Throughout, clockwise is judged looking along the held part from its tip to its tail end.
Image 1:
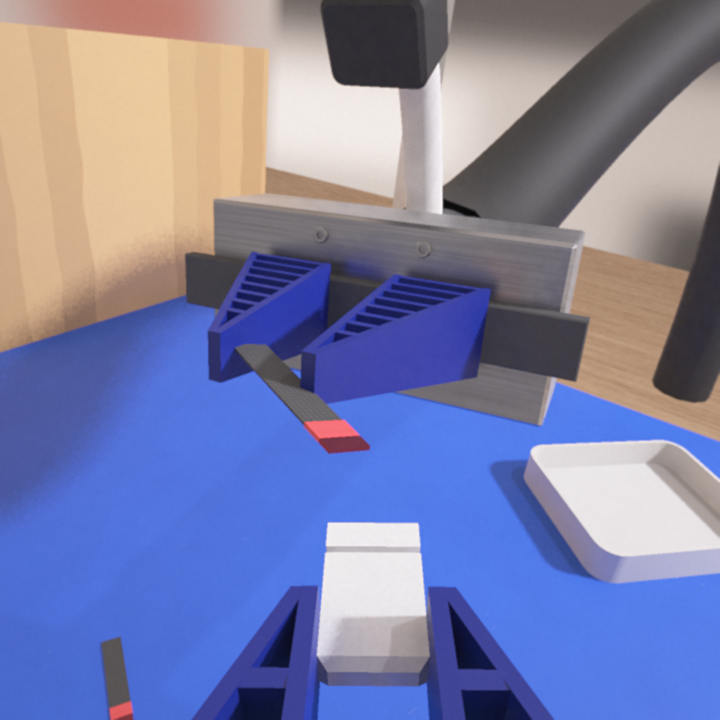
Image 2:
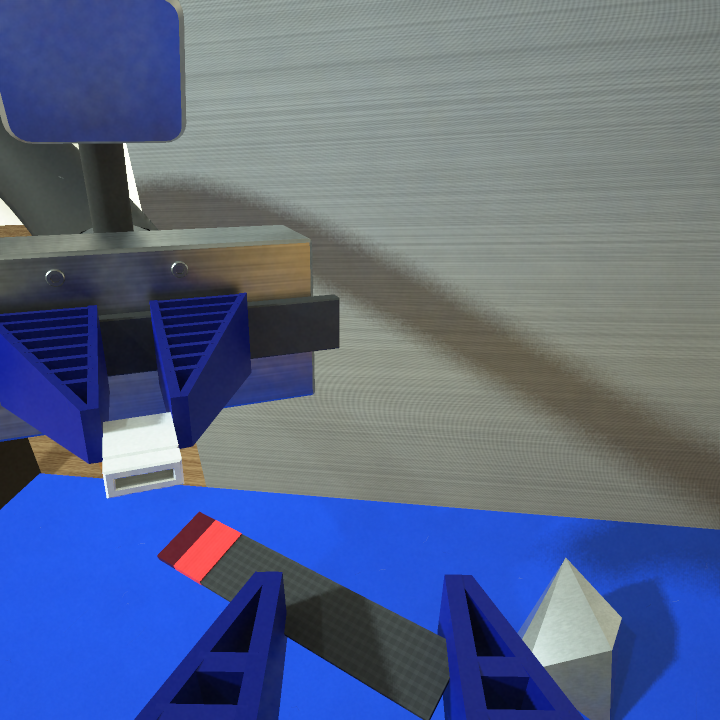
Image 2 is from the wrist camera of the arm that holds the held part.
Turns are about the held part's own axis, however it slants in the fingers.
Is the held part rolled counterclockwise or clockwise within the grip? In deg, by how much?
19° clockwise
